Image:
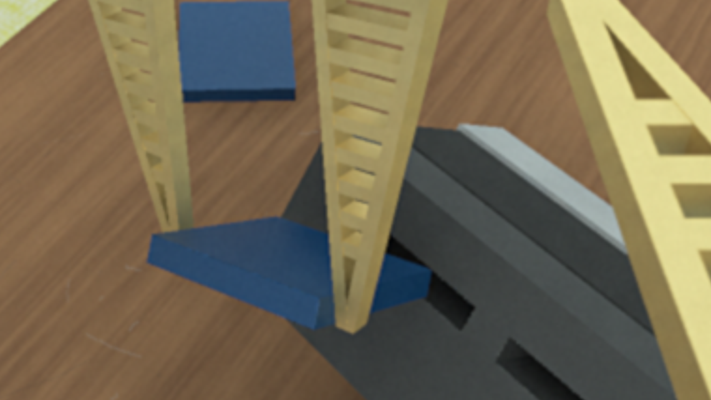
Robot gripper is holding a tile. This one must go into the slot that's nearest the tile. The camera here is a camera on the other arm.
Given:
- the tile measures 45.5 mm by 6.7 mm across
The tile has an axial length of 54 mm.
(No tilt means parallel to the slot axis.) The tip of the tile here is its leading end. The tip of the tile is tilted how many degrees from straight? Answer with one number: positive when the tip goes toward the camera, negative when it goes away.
-6°
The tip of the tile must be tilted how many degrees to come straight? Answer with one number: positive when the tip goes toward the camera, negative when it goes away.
+6°
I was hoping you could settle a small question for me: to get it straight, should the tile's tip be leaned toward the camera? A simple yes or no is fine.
Yes
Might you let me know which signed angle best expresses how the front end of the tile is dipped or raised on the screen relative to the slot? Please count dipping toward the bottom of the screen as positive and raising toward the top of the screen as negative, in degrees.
-5°
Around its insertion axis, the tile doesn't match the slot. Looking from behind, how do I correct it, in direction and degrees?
Clockwise by 19°
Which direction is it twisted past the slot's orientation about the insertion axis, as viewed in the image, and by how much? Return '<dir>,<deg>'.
counterclockwise,19
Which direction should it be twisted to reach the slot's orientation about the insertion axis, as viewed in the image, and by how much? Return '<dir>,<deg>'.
clockwise,19
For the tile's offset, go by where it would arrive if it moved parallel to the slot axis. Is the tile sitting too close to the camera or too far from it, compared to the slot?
Too far
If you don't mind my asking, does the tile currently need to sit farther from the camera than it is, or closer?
closer
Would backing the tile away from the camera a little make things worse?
Yes
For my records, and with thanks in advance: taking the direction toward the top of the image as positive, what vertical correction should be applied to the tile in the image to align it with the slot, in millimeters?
-2.0 mm
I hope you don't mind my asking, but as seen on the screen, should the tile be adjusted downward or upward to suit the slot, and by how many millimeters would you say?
Downward, 2.0 mm
